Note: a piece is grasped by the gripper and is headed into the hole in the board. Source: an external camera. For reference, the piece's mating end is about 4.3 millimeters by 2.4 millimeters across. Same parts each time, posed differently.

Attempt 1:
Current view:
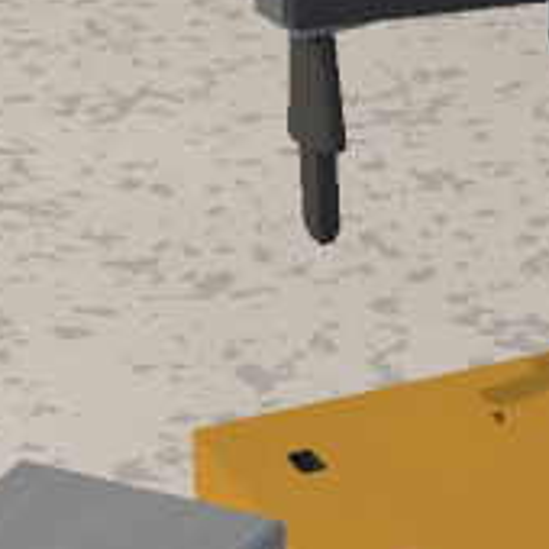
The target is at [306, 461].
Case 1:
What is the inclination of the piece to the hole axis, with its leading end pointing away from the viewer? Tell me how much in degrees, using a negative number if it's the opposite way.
-2
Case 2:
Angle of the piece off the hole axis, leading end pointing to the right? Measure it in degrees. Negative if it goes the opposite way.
1
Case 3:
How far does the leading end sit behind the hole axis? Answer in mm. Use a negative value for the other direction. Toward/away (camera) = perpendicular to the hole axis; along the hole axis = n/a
2.9
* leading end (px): [322, 240]
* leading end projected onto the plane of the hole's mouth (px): [329, 448]
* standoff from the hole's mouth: 24.2 mm

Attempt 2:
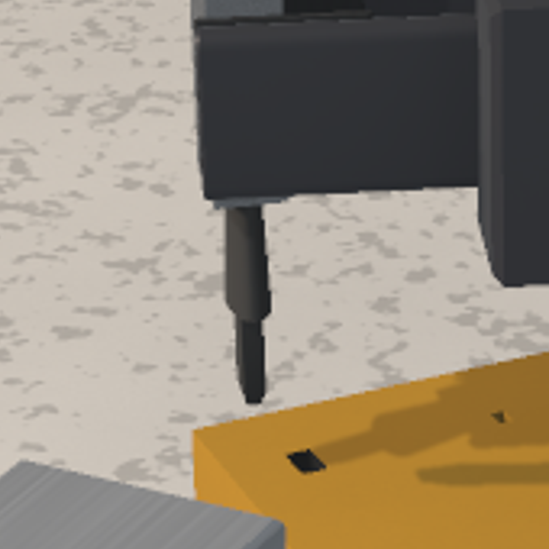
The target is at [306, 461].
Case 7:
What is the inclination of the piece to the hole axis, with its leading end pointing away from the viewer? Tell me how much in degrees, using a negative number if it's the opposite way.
0
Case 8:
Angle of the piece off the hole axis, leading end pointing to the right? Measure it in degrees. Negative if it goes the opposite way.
0
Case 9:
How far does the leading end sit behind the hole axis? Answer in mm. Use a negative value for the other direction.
-3.0
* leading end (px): [252, 399]
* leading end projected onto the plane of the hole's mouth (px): [255, 477]
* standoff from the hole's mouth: 9.1 mm

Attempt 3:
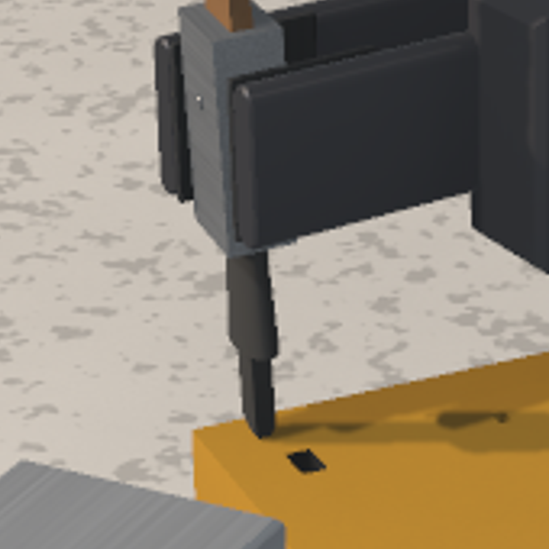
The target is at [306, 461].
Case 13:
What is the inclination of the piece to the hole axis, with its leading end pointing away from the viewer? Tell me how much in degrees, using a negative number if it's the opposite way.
2
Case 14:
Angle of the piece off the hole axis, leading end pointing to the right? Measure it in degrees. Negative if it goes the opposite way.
2
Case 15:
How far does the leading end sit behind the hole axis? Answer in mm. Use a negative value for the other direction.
6.7
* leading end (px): [260, 432]
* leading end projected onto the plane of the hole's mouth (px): [260, 433]
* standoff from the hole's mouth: 0.2 mm

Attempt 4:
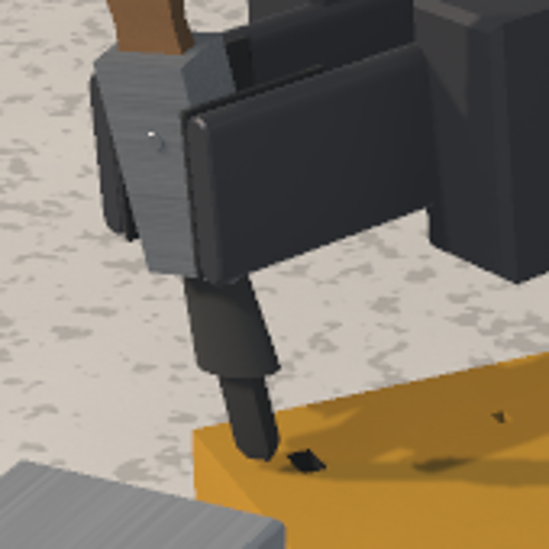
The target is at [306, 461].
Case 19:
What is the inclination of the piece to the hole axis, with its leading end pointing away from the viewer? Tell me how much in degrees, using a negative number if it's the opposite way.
4
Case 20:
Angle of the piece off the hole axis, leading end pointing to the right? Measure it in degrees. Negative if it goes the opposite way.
10
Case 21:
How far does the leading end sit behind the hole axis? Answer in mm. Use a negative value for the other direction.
-1.8
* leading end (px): [261, 456]
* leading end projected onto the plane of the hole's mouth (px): [262, 471]
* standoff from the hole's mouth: 1.8 mm

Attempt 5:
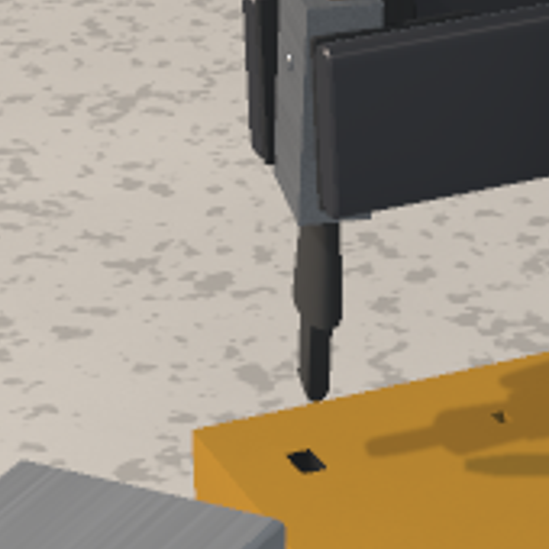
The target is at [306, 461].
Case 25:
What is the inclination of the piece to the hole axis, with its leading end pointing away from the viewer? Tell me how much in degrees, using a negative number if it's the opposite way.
7
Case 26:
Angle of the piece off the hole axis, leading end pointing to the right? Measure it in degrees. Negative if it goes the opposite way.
-4
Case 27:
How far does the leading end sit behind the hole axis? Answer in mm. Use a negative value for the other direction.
-1.1
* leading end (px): [312, 394]
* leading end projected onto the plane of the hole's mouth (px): [315, 466]
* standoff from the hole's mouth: 8.5 mm

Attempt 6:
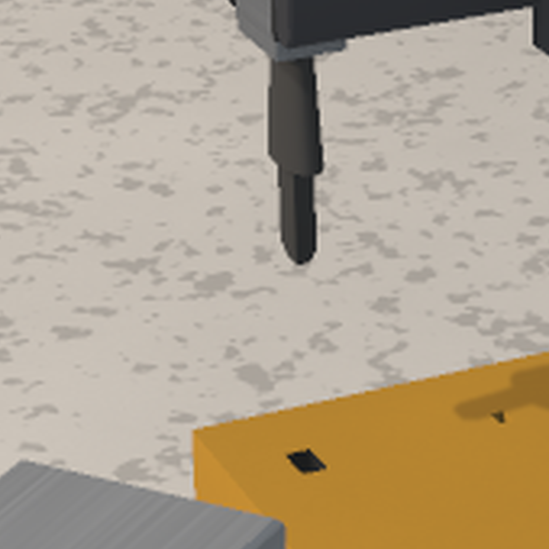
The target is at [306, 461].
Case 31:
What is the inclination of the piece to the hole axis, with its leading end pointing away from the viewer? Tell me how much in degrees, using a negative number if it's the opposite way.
0
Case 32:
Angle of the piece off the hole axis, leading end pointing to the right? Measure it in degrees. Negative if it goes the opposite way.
0
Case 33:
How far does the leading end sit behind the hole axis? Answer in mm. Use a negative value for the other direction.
0.0
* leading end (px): [299, 259]
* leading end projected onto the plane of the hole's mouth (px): [306, 461]
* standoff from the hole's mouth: 23.4 mm

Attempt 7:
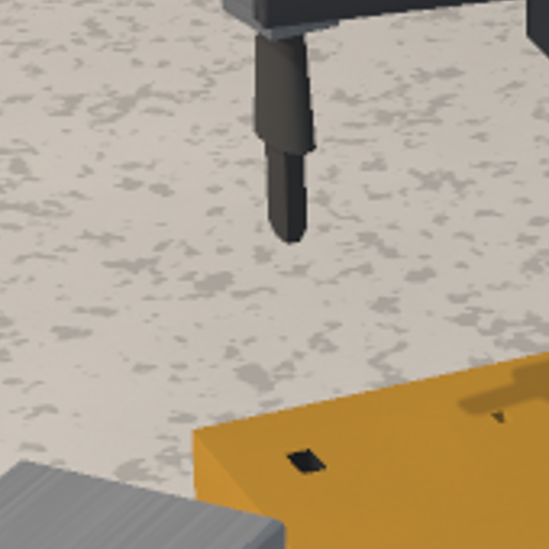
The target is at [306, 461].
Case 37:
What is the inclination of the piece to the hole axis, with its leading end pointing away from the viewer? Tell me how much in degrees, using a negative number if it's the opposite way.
0
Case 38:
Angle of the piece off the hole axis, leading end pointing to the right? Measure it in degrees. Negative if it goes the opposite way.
0
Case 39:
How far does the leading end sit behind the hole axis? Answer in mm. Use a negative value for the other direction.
0.3
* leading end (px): [288, 238]
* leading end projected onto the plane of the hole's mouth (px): [296, 460]
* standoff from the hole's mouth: 25.6 mm

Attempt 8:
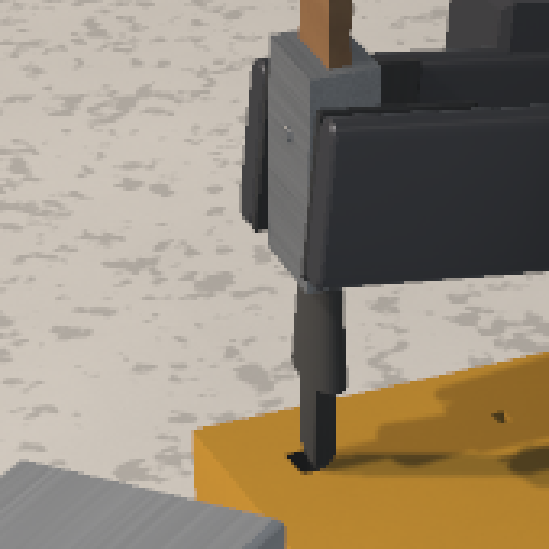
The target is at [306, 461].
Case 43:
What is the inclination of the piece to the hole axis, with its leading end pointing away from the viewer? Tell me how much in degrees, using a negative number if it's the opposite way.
6
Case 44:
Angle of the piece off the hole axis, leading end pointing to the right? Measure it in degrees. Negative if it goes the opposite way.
-2
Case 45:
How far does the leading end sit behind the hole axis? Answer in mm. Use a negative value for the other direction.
-0.7
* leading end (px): [317, 459]
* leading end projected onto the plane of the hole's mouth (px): [317, 464]
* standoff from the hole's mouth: 0.5 mm
